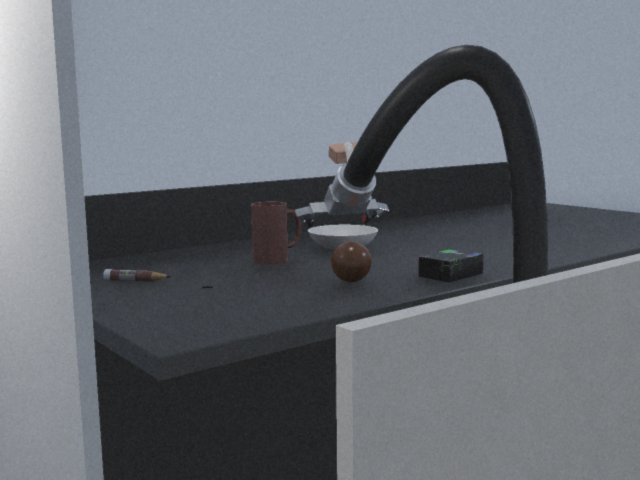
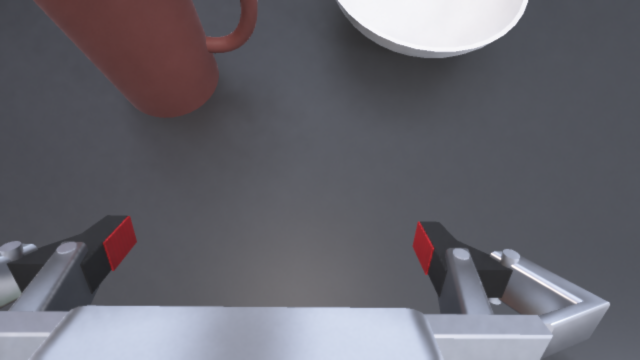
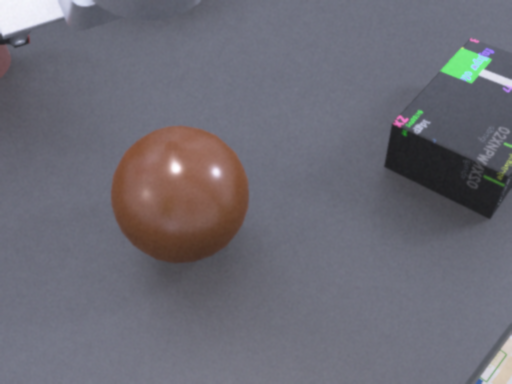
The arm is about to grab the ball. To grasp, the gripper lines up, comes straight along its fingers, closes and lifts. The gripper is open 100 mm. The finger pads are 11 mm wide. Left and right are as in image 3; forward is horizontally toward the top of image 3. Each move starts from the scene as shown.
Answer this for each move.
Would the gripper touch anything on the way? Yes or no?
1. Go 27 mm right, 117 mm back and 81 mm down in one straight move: Yes
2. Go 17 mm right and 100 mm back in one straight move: No
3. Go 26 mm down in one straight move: No
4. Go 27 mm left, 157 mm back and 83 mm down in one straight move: Yes
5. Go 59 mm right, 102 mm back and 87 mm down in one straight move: Yes
